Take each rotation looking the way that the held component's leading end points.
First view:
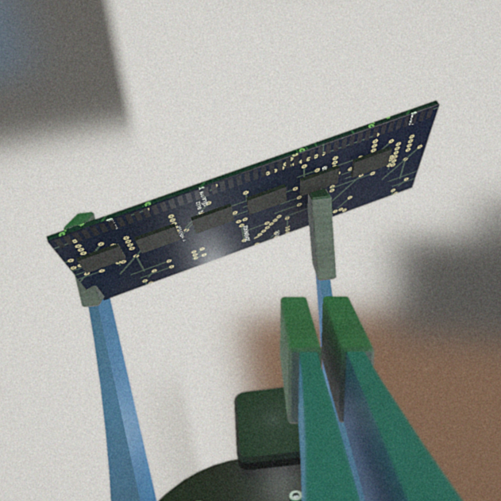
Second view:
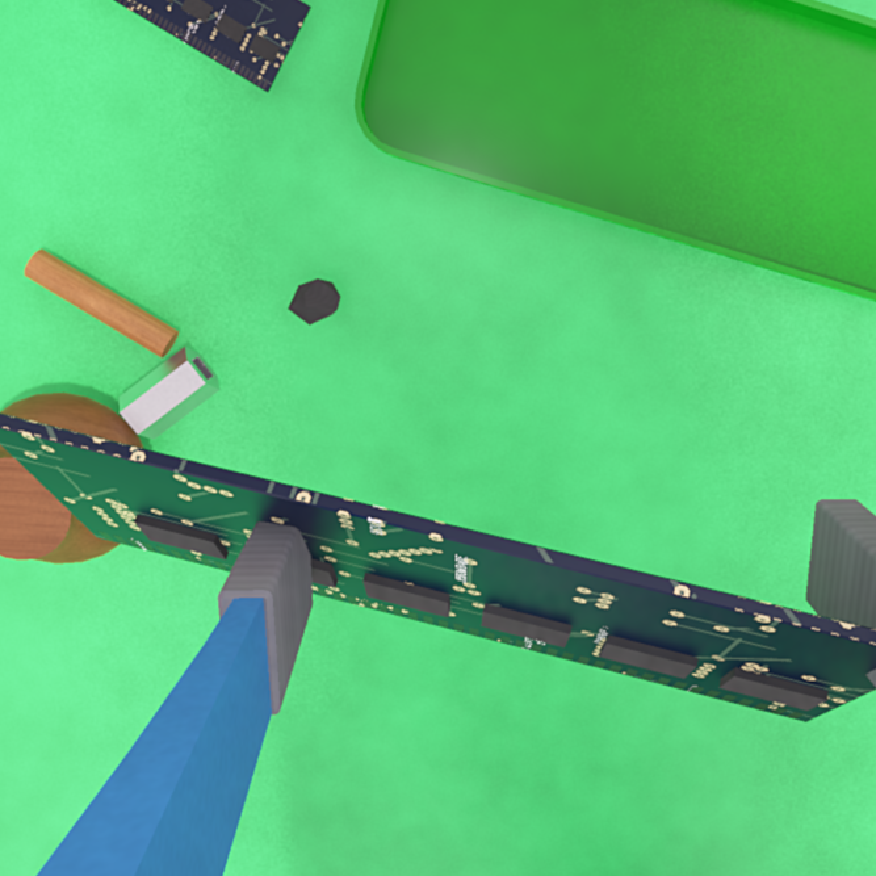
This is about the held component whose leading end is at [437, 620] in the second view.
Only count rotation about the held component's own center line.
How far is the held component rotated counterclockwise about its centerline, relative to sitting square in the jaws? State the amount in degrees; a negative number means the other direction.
-15
